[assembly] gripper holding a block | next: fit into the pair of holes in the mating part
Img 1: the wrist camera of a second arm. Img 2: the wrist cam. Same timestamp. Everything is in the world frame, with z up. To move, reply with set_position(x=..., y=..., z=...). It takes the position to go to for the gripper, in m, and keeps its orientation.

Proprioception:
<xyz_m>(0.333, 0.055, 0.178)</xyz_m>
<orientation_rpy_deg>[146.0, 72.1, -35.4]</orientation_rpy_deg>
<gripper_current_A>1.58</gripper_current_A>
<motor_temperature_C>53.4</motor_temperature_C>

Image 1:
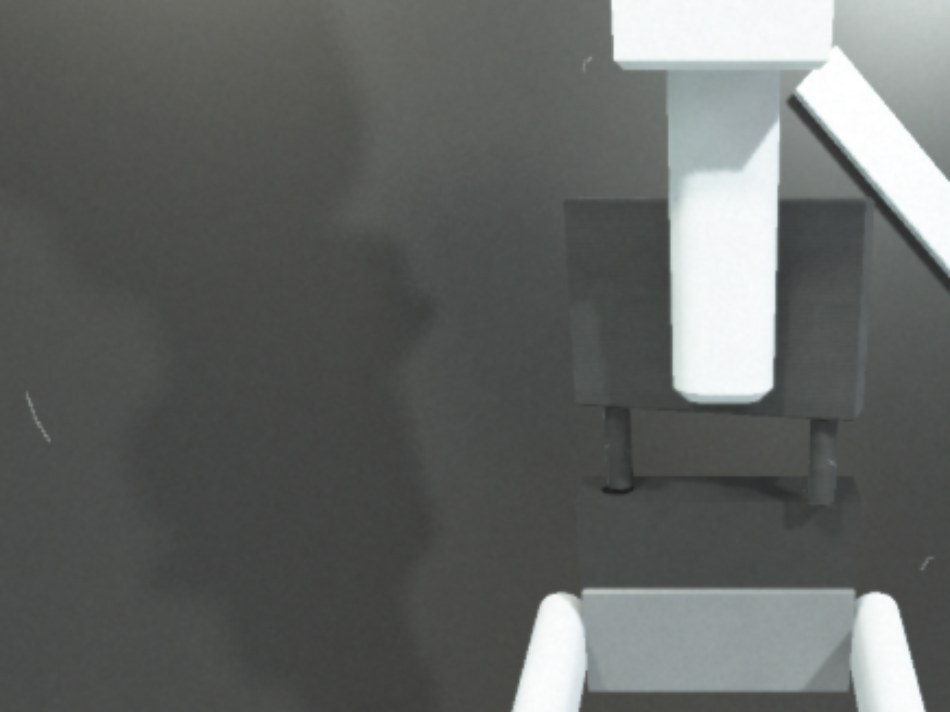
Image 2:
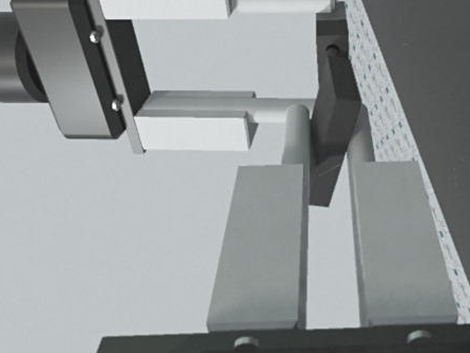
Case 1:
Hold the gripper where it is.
set_position(x=0.333, y=0.055, z=0.178)

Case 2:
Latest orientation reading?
[146.0, 72.1, -35.4]
